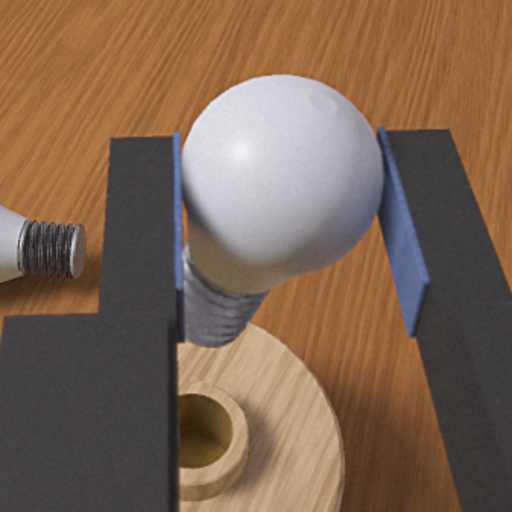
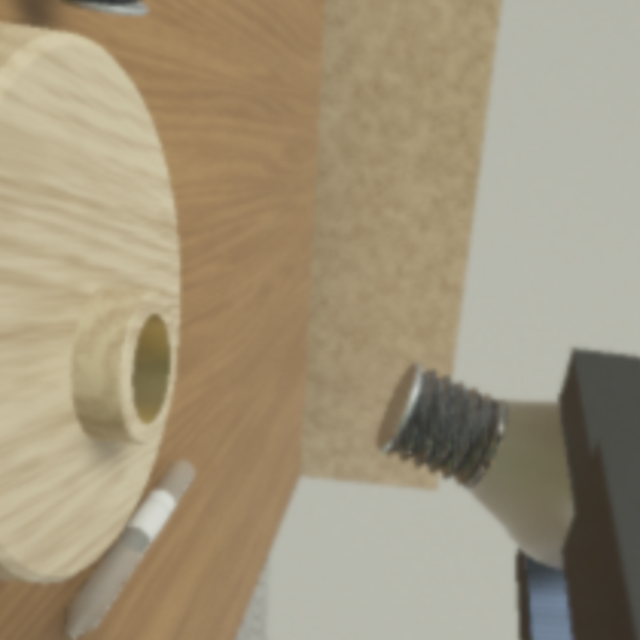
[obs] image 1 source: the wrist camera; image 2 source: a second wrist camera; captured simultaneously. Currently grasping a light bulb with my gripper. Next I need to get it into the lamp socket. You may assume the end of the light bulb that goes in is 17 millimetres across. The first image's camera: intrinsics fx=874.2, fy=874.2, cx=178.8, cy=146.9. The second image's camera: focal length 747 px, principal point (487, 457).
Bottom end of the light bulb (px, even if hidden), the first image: (201, 311)
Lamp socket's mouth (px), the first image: (191, 429)
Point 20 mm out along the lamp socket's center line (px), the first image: (190, 375)
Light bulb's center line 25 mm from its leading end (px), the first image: (252, 223)
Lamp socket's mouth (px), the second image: (152, 369)
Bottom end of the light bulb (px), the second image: (395, 405)
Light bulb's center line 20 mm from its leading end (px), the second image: (498, 450)
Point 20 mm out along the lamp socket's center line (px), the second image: (280, 384)
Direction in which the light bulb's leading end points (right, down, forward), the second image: [-0.87, -0.37, -0.31]
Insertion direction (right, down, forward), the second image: [-0.99, -0.11, -0.11]
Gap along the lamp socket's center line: 39 mm
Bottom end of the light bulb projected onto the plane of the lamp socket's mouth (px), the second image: (156, 378)
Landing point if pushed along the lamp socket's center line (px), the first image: (202, 425)
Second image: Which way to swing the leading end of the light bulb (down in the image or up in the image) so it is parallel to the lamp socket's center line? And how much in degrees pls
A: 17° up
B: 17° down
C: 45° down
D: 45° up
B
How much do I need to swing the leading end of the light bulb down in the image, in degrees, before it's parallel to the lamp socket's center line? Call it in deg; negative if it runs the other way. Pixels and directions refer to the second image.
17
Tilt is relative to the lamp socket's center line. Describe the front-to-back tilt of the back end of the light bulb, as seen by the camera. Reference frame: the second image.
Leaning away from the camera
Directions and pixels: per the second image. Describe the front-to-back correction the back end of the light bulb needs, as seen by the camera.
Leaning toward the camera
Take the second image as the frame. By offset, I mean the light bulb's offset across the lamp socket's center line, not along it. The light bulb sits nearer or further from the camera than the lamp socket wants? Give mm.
Further, 2 mm.
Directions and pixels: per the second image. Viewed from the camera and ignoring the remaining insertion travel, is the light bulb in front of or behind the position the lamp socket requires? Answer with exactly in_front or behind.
behind
